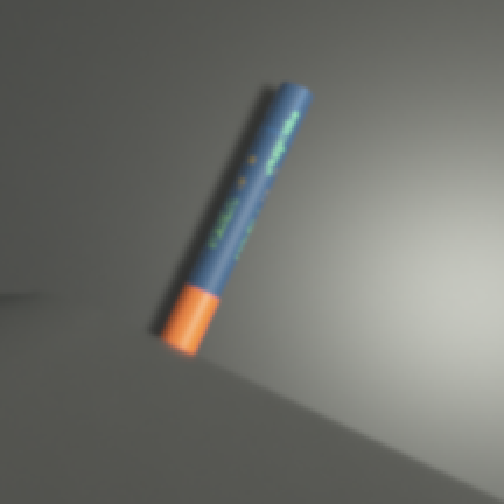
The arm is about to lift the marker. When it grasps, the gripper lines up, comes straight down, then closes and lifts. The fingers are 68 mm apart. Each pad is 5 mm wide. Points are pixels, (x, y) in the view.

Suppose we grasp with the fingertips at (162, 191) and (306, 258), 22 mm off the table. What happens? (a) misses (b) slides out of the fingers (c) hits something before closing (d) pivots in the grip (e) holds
a
